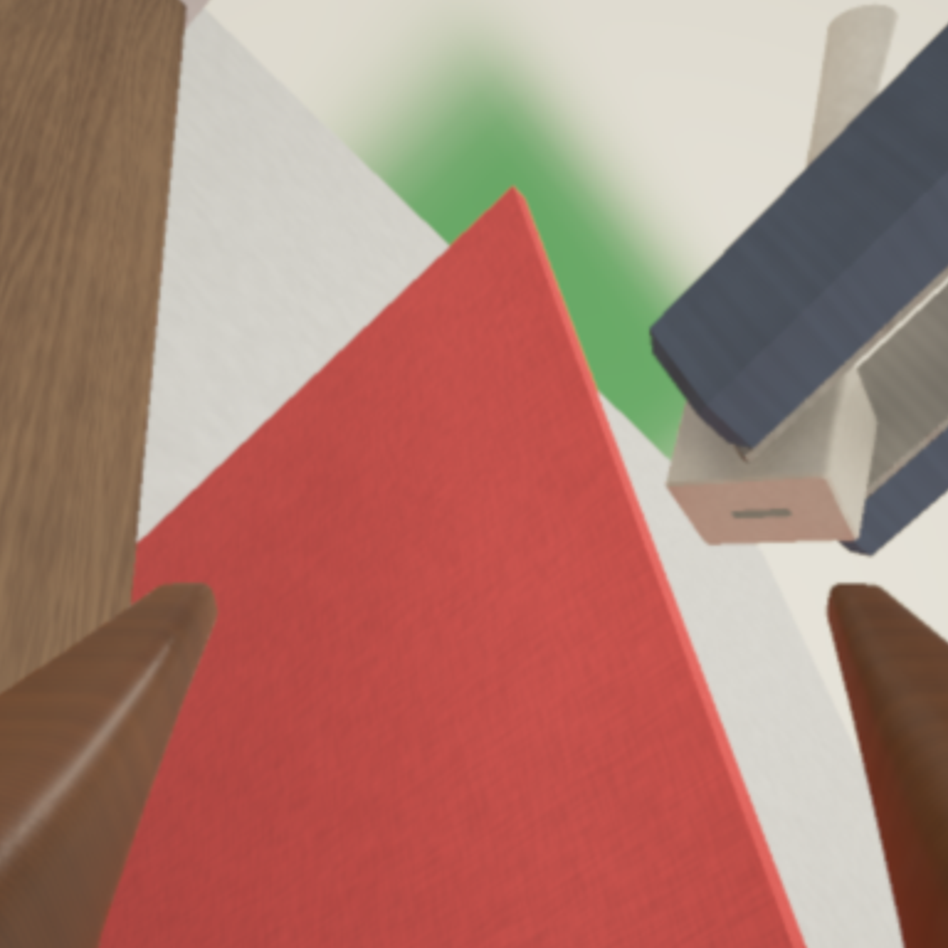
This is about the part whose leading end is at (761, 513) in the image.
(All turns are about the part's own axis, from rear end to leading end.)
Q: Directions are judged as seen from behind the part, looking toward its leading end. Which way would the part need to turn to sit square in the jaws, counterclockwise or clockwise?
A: Clockwise
